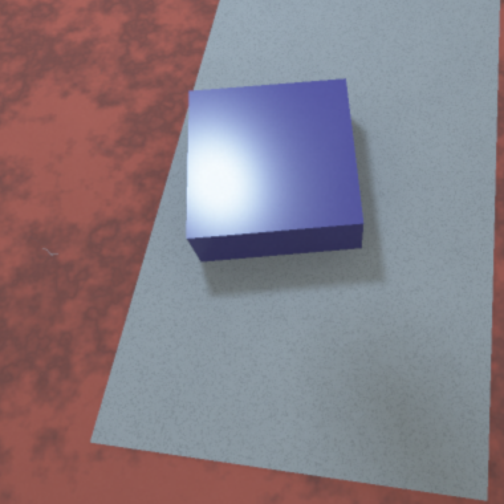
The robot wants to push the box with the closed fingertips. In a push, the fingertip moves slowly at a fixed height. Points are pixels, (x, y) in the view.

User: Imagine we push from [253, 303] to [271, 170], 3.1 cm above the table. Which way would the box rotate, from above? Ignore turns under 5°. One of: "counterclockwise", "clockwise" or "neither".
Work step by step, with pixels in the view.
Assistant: In the view, it goes mostly up.
The center of mass is at [274, 168]. Projected to the push's height, it's at [272, 159].
The push's line passes through the center of mass.
Pushing up, through the center of mass, slides it with almost no turn.
Answer: neither
